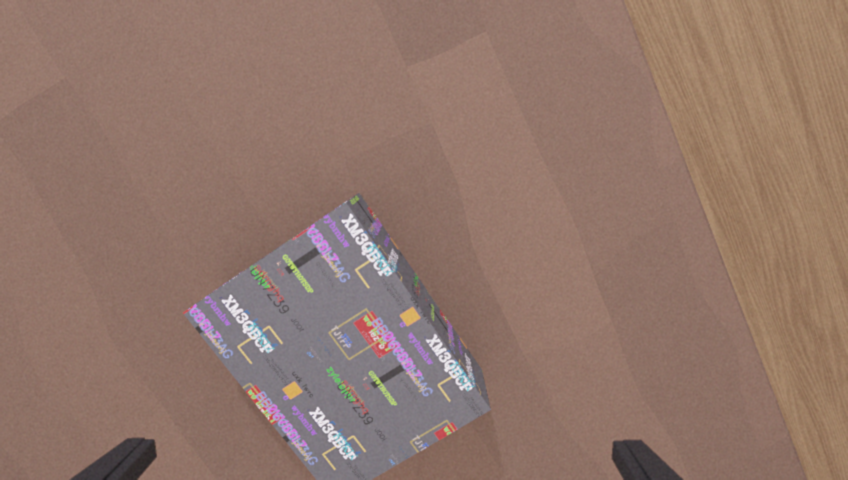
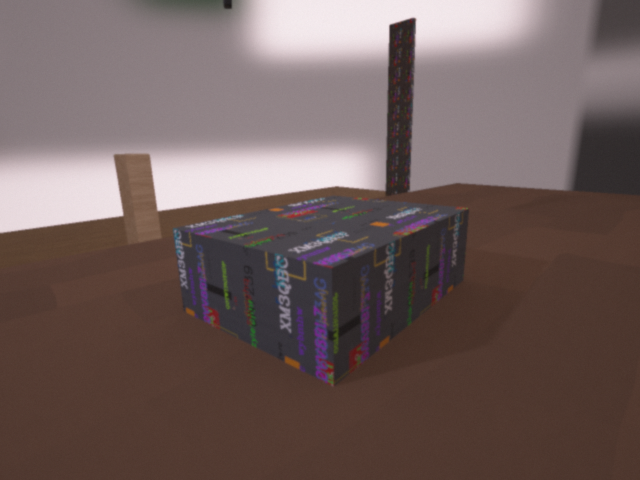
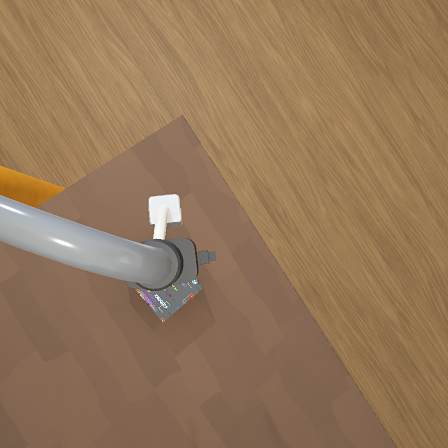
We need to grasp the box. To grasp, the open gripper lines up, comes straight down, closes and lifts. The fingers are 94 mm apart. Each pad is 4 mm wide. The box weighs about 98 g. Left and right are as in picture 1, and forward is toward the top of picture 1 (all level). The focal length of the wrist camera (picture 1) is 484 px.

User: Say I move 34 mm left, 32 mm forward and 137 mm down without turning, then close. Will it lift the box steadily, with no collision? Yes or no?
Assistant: No

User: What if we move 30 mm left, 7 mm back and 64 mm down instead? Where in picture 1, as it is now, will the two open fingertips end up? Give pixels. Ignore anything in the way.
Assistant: (174, 347) and (450, 347)

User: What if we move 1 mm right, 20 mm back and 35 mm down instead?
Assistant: (234, 434) and (562, 435)

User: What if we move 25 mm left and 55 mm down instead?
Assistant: (173, 339) and (467, 339)

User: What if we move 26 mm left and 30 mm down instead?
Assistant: (122, 377) and (471, 378)
